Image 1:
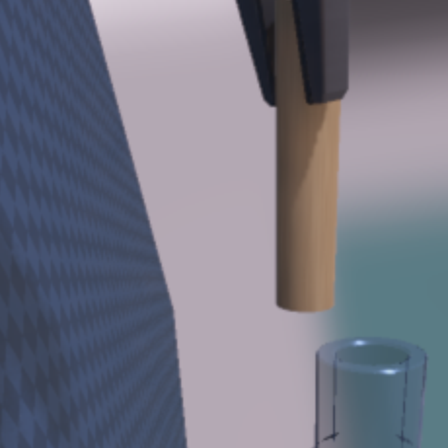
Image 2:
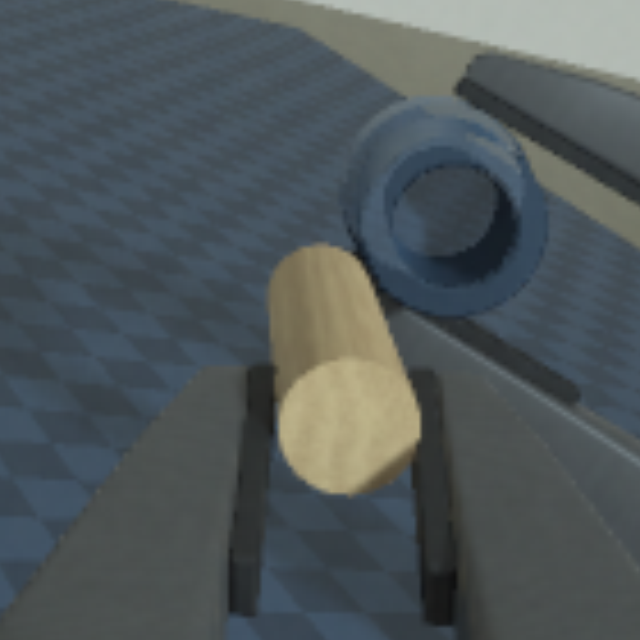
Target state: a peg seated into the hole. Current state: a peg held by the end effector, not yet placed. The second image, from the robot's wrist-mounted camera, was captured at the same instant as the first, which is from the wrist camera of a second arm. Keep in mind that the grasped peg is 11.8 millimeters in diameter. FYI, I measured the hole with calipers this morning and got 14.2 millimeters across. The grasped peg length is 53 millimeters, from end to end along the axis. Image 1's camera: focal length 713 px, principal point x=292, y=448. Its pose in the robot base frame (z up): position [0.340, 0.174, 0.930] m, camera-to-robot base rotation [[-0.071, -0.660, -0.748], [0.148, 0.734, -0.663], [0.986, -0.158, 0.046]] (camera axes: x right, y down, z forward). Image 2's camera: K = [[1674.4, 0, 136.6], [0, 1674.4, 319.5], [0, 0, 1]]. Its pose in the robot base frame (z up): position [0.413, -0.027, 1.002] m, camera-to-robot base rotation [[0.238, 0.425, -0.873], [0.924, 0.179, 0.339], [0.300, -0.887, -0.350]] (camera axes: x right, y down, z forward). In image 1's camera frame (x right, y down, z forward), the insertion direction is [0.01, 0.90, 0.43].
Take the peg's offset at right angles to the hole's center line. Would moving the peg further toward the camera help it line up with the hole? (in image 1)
Yes

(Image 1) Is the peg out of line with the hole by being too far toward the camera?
No

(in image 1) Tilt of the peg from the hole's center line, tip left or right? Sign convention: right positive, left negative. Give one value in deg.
-1

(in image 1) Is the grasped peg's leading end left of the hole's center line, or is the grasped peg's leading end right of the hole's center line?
left

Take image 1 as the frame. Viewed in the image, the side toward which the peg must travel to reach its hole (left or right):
Right
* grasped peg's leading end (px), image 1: x=304, y=304
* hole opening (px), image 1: x=371, y=352
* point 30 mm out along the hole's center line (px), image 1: x=378, y=188
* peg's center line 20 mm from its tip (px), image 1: x=306, y=201
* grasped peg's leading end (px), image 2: x=319, y=296
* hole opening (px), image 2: x=454, y=228
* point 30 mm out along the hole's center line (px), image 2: x=482, y=278
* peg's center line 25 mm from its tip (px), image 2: x=331, y=348
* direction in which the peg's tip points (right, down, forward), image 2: [0.06, -0.22, 0.97]
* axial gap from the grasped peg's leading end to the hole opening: 6.7 mm
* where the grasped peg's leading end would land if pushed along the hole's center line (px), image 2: x=318, y=284
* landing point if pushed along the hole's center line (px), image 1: x=304, y=336
